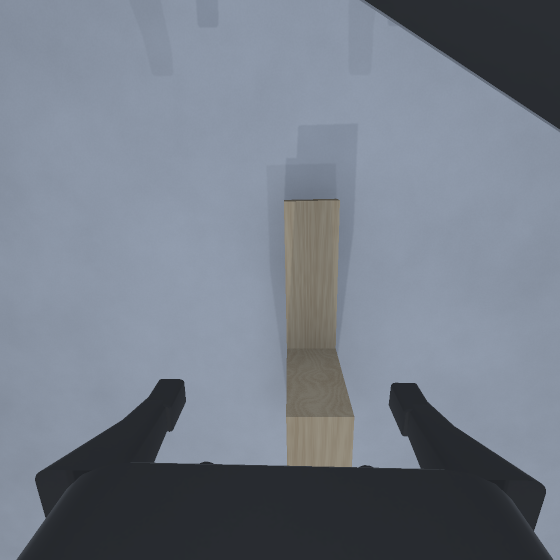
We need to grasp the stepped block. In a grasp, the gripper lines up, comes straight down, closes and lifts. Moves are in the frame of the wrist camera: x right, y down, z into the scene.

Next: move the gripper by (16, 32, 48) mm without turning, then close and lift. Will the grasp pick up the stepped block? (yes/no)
yes

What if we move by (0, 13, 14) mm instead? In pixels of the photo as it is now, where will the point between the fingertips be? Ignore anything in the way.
(286, 412)

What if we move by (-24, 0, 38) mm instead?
(237, 365)

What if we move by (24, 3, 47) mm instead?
(330, 367)

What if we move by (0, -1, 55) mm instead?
(284, 356)
